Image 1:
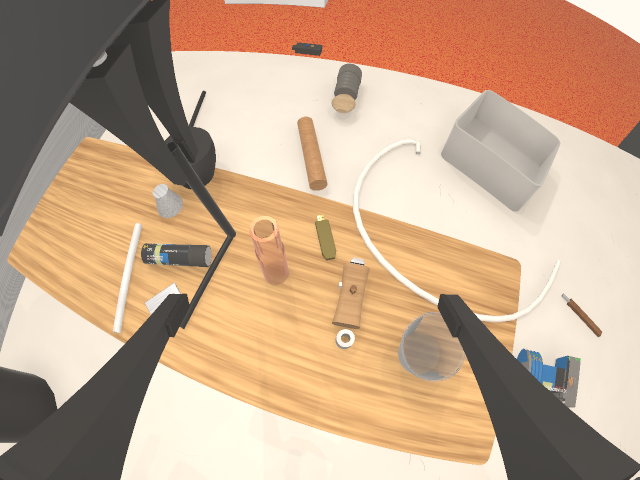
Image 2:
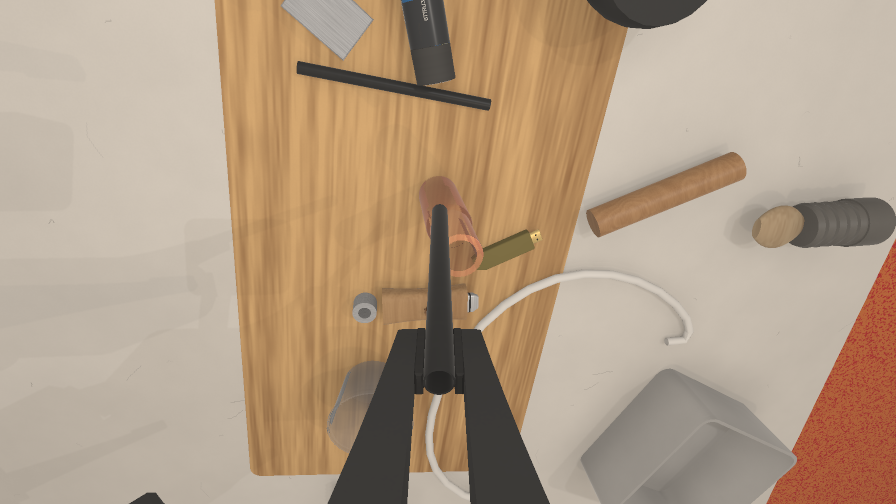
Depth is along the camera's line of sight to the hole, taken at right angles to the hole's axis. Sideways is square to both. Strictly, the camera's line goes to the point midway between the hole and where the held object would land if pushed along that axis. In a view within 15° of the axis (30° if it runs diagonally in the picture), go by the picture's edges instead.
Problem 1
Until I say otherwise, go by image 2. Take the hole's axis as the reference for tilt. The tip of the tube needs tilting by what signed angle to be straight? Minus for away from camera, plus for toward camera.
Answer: +3°

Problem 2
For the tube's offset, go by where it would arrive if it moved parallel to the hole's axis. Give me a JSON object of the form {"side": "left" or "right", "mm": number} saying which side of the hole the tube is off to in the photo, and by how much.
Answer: {"side": "left", "mm": 2.0}

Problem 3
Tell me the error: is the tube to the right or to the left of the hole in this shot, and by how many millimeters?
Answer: To the left, 2.0 millimeters

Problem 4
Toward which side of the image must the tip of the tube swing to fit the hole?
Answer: Left

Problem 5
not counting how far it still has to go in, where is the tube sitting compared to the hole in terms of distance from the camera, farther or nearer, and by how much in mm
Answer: nearer, 23.2 mm

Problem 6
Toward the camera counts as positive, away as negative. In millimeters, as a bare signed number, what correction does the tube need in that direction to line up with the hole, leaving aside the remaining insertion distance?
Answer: -23.2
